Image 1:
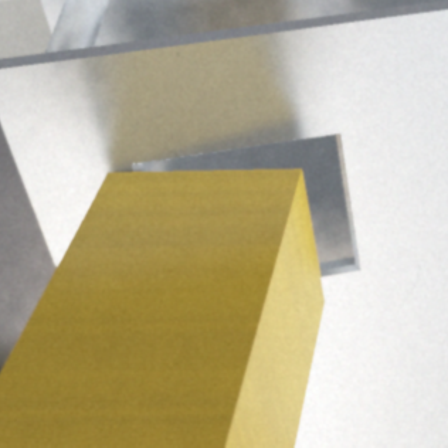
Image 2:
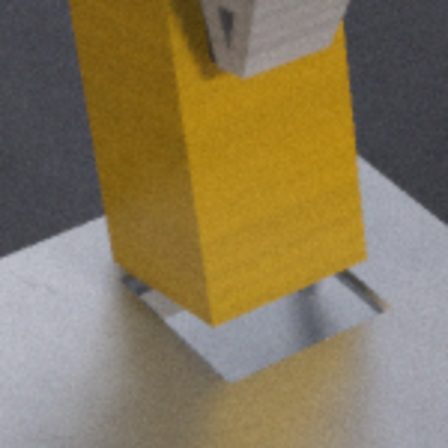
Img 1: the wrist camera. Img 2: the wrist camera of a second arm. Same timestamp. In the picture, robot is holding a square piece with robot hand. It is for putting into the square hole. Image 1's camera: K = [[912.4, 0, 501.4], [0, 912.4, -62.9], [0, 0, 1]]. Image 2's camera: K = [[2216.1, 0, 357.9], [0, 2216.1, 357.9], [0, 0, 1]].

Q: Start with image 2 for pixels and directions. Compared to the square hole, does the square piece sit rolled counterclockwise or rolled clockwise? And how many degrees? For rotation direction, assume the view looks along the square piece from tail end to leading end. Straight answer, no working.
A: 0 degrees
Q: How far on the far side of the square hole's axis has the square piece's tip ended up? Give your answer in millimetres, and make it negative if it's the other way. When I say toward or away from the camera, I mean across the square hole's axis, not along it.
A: 3.3
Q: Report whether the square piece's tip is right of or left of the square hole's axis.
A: left
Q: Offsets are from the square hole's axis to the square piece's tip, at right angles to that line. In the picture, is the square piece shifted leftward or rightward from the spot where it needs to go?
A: It's shifted leftward.
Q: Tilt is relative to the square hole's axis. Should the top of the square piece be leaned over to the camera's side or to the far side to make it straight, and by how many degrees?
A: To the camera's side, 10 degrees.
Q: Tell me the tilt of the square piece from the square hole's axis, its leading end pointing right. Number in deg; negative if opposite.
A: 6
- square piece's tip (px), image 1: [221, 240]
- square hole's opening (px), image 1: [254, 221]
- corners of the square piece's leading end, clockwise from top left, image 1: [107, 172], [301, 168], [325, 301], [149, 304]
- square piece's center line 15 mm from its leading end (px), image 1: [183, 348]
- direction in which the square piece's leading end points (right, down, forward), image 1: [0.00, -0.49, 0.87]
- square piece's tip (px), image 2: [238, 260]
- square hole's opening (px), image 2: [254, 293]
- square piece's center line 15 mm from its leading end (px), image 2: [223, 151]
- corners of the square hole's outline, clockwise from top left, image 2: [125, 279], [276, 214], [385, 307], [230, 379]
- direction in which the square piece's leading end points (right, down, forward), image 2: [0.09, 0.85, 0.52]
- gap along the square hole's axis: 2.5 mm
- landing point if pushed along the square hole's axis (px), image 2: [239, 276]
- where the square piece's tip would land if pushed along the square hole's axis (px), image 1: [223, 224]
